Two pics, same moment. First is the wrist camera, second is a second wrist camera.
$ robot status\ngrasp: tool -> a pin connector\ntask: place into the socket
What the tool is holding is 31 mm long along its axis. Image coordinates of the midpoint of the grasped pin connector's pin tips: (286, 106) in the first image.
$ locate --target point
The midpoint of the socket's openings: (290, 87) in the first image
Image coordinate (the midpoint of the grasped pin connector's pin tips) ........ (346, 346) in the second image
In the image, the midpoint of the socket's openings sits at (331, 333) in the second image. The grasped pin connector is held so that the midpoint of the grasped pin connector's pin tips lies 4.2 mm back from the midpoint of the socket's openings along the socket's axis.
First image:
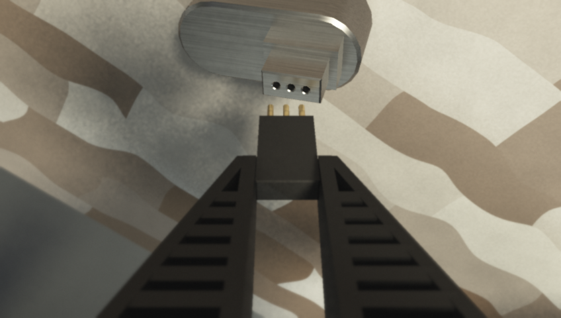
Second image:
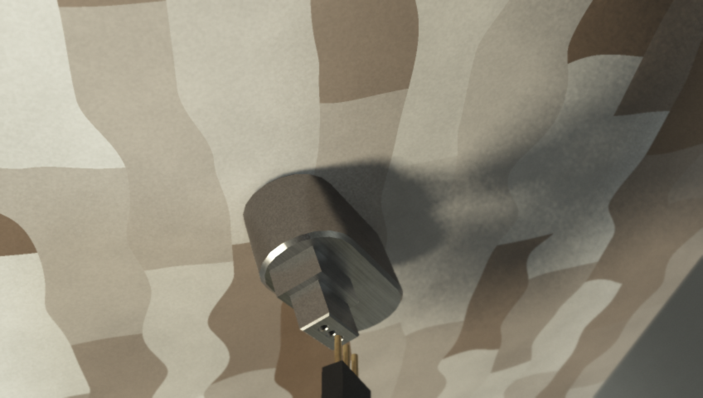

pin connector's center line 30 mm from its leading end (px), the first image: (287, 187)
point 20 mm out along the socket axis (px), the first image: (265, 146)
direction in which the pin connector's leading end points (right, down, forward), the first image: [0.00, -0.57, 0.82]
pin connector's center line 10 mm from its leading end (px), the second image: (346, 388)
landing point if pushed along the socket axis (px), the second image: (340, 328)
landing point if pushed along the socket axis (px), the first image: (290, 95)

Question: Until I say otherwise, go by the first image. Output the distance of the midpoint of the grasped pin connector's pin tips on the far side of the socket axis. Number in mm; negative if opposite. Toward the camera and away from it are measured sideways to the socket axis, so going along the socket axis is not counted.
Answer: 2.1

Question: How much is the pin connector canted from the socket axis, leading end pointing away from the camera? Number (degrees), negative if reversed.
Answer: 15
